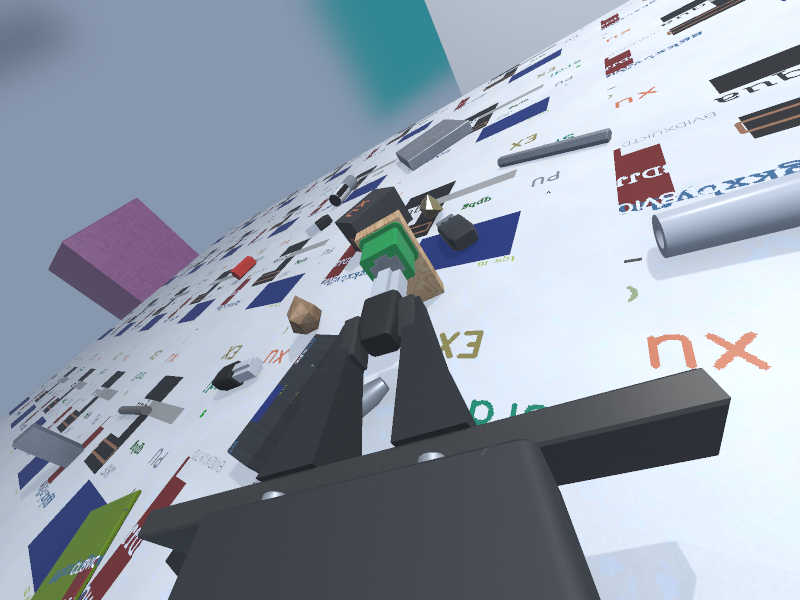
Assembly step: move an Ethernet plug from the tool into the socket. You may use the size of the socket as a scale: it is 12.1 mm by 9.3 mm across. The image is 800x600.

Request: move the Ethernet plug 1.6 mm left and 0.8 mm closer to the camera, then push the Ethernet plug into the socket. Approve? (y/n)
No. Tilt the Ethernet plug's rear end 3.3° right and 3.6° closer to the camera, pivoting on its leading end. Turn it 3.4° counterclockwise, as seen from its rear end. Then make that move, and slide it straight in.
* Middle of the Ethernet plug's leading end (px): (390, 279)
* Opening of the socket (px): (387, 269)
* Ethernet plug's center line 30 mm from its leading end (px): (381, 334)
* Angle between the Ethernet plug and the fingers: 4.8°
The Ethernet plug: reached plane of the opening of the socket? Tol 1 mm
No
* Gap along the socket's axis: 6.8 mm
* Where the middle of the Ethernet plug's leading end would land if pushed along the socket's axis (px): (391, 271)
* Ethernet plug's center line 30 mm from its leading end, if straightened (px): (387, 331)
